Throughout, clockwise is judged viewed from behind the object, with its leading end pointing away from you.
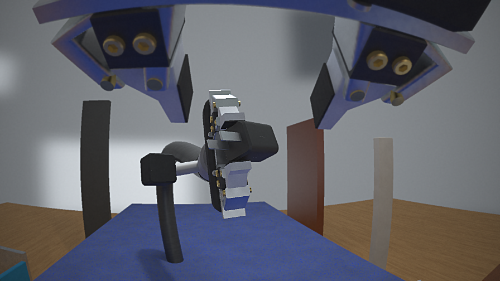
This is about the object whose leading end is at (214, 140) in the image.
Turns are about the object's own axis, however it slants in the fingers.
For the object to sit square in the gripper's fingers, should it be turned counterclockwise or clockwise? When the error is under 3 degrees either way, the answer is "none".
counterclockwise
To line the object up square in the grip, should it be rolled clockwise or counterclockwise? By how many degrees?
13 degrees counterclockwise
